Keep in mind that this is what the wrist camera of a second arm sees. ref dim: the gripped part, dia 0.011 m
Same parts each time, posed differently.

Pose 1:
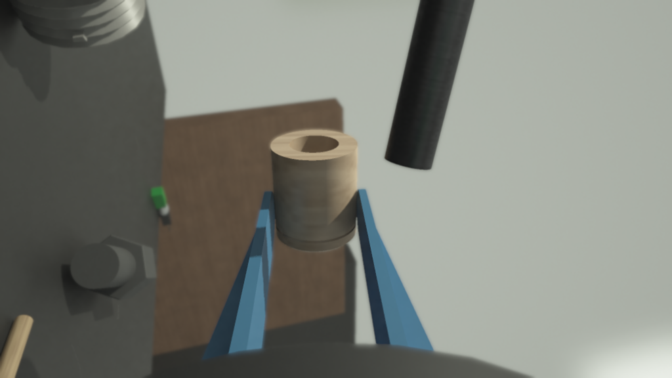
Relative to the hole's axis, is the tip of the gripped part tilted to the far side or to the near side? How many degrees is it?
10° to the near side

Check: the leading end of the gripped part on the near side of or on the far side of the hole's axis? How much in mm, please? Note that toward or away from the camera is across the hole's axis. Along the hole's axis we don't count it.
20.0 mm to the near side

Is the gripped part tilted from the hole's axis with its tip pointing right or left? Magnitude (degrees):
11° left
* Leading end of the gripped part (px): (407, 162)
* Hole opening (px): (314, 143)

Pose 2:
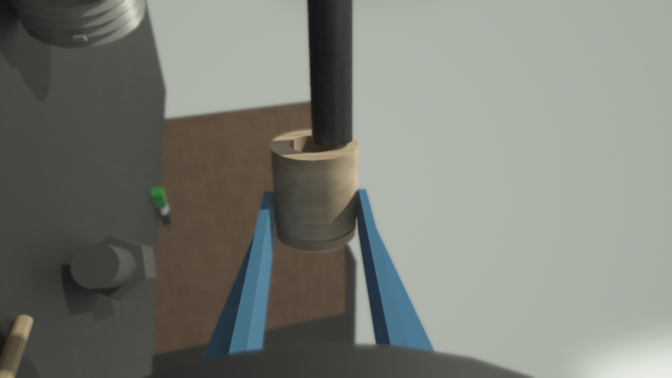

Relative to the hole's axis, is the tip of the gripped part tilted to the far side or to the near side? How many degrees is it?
3° to the near side

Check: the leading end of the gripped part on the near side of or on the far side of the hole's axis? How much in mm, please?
0.1 mm to the far side

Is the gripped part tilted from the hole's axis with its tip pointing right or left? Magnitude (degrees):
1° right
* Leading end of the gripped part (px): (332, 139)
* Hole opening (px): (314, 143)

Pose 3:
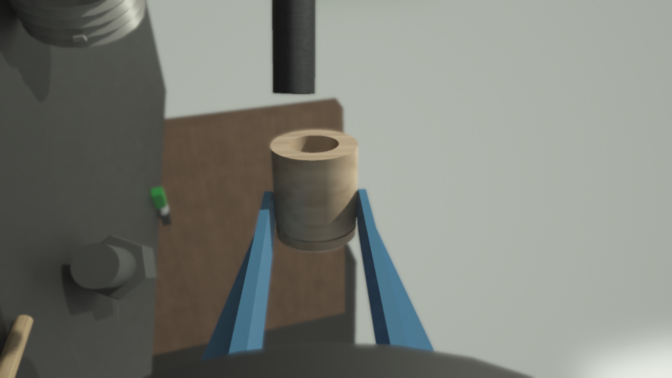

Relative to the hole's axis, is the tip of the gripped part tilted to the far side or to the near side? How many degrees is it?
17° to the near side

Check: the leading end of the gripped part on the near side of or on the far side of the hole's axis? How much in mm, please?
0.4 mm to the far side

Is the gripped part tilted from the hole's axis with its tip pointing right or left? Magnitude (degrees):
2° left
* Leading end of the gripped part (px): (293, 93)
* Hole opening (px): (314, 143)
